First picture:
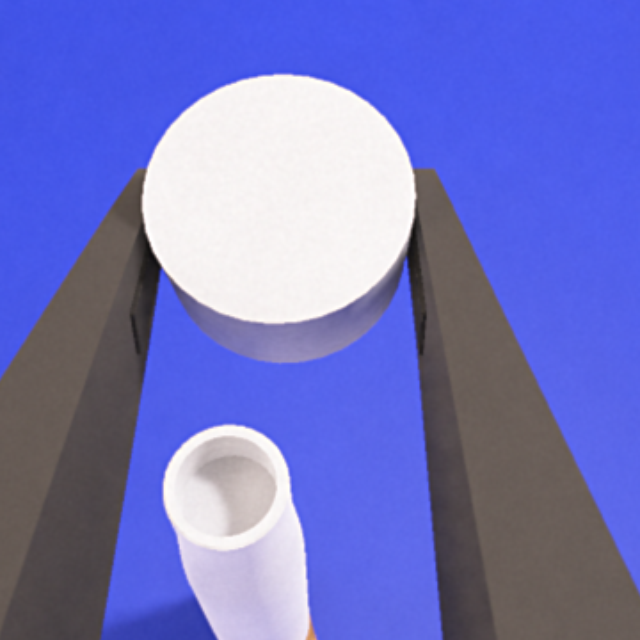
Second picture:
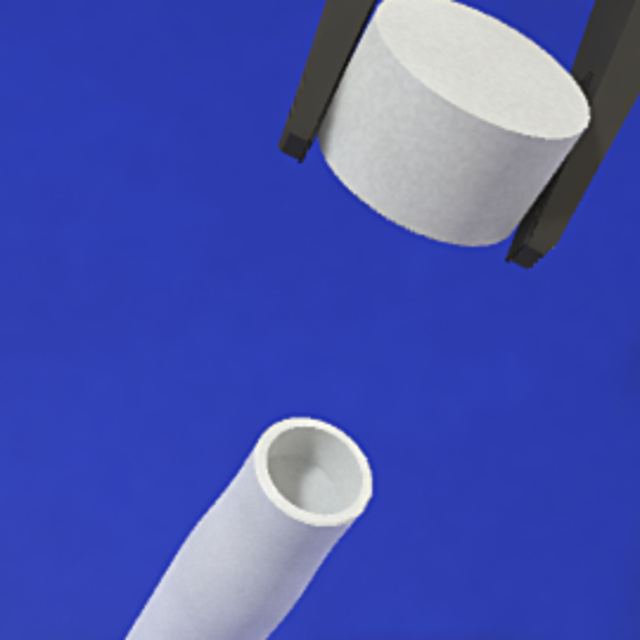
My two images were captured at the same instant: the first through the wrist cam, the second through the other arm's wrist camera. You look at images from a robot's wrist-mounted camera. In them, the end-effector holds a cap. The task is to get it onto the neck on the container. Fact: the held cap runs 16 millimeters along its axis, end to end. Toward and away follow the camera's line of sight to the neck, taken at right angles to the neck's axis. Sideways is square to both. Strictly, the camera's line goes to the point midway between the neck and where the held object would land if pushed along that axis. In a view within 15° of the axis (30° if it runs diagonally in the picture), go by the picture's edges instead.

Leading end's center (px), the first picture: (286, 248)
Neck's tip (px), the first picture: (226, 484)
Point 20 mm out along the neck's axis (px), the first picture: (215, 446)
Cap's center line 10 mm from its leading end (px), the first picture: (282, 216)
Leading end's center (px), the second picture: (417, 173)
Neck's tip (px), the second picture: (314, 469)
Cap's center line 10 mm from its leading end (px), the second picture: (456, 108)
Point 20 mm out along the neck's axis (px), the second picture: (357, 411)
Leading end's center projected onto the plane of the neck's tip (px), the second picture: (240, 459)
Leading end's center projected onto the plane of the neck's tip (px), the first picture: (299, 457)
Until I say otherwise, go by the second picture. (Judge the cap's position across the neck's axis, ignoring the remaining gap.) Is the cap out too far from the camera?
No
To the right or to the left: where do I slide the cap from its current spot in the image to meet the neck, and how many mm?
To the right, 12.4 mm
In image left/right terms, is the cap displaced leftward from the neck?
Yes
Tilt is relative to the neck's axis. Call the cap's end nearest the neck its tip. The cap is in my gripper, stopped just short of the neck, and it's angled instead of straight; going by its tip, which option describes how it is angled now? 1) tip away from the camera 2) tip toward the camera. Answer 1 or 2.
2
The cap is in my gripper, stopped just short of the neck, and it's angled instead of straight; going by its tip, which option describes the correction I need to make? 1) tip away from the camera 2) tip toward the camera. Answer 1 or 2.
1
